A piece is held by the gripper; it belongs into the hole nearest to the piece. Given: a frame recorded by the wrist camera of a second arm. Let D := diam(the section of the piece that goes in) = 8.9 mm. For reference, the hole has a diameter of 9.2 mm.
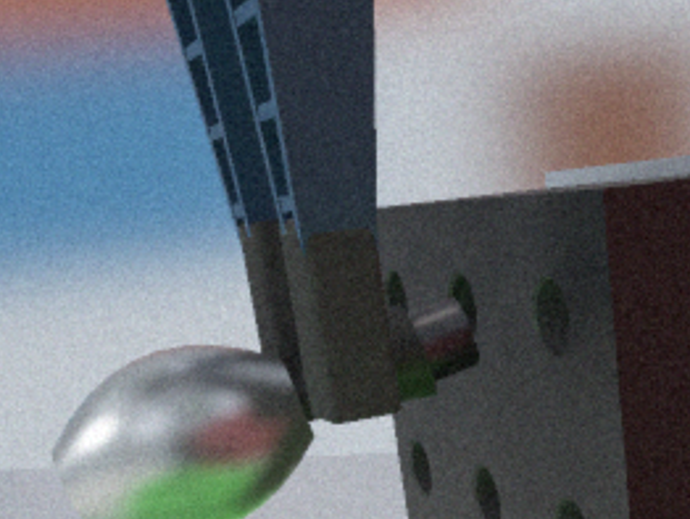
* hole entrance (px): [550, 318]
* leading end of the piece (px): [465, 330]
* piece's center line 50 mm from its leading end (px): [85, 483]
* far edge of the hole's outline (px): [534, 321]
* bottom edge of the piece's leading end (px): [478, 362]
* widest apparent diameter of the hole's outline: 77 px
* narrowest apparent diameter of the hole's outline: 33 px
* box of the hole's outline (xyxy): [533, 280, 567, 356]
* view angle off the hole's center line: 64°
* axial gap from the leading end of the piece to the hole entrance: 8.0 mm
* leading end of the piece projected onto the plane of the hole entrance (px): [522, 321]
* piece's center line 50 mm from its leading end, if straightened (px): [49, 397]

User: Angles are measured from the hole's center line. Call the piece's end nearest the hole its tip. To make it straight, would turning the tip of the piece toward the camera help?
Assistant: No

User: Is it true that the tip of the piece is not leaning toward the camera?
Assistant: No

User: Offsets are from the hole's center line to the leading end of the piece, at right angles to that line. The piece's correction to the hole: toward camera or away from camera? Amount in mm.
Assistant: Toward camera, 8.2 mm.

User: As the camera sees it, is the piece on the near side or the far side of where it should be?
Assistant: the far side
